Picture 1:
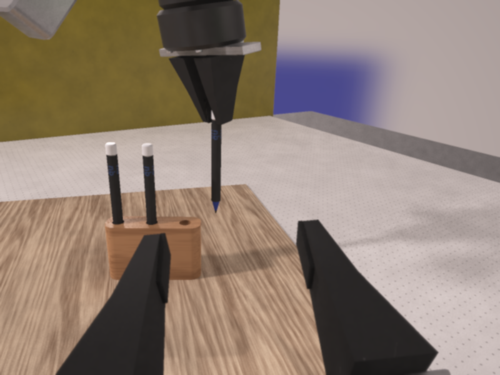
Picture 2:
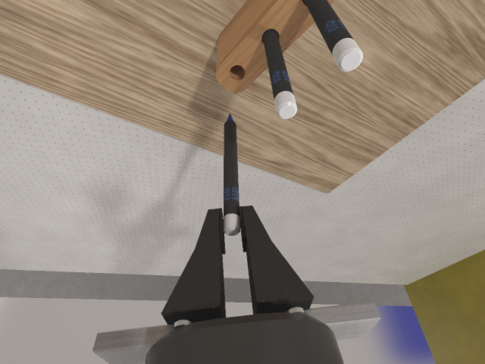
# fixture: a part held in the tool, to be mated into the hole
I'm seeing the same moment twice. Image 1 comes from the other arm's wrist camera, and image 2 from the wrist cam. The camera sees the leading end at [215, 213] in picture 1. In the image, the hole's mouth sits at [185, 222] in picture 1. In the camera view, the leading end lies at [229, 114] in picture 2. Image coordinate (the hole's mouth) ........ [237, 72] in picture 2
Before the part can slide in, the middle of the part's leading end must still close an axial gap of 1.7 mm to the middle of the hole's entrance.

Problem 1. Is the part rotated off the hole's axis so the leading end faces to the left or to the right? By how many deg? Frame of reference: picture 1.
0°

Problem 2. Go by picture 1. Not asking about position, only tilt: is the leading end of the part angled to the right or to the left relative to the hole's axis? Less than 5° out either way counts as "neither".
neither

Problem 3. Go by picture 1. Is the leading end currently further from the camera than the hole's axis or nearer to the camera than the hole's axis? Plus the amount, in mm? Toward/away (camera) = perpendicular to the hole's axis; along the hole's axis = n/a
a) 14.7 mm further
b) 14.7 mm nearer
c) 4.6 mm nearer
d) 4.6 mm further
a

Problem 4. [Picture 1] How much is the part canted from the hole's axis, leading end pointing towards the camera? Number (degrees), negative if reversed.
1

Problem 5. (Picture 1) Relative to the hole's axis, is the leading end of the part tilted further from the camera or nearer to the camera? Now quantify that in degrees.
nearer, 1°
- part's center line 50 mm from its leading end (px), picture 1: [216, 159]
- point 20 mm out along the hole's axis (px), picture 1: [184, 201]
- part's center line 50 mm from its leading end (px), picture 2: [230, 166]
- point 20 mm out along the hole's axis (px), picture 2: [237, 90]
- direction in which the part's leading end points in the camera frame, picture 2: [-0.04, -0.79, 0.62]
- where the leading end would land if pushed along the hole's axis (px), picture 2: [229, 112]
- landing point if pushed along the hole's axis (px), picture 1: [215, 214]
